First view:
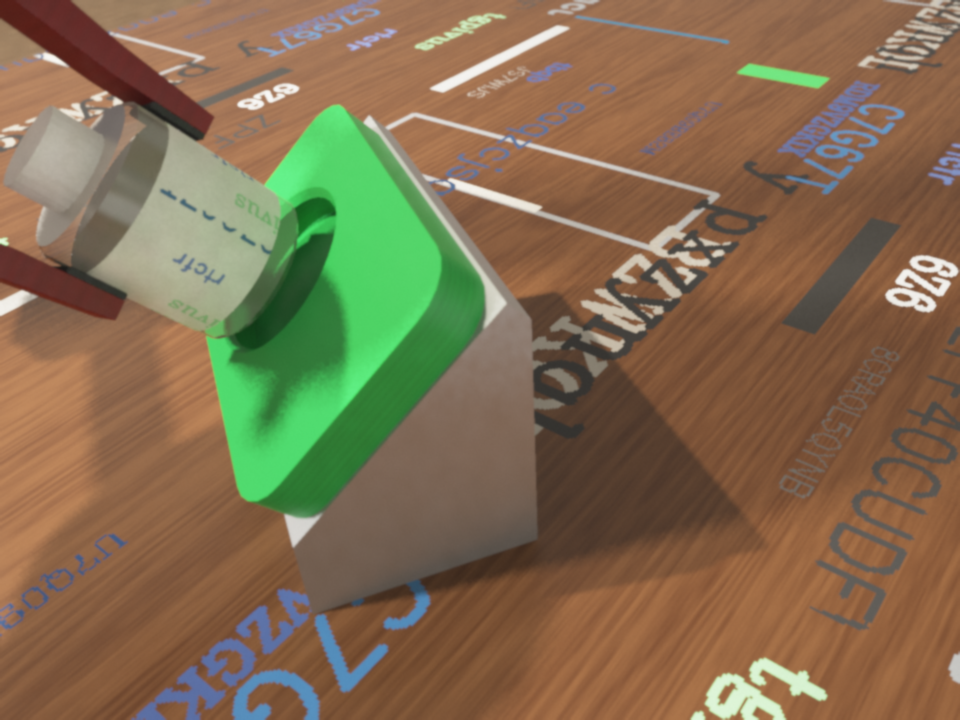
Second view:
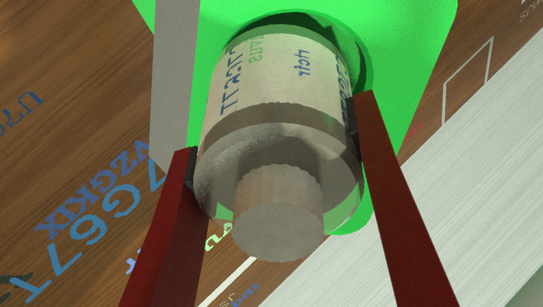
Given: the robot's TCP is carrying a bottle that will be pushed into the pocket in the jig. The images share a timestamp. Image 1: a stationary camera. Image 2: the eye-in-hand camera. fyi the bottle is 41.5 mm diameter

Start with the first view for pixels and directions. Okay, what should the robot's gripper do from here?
Shift the bottle 3.8 mm toward the top of the picture and 3.1 mm to the near side. Then guide it straight in.

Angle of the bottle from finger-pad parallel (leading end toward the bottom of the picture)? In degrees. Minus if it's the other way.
0.0
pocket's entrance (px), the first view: (276, 268)
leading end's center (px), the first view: (253, 271)
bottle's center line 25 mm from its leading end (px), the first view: (169, 224)
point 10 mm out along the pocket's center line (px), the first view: (244, 250)
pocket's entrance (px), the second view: (294, 81)
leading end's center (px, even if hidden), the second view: (280, 82)
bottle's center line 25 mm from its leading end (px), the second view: (279, 134)
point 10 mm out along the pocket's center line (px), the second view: (294, 100)
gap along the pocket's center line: 4.0 mm
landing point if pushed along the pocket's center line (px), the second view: (280, 75)
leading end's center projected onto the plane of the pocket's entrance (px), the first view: (265, 278)
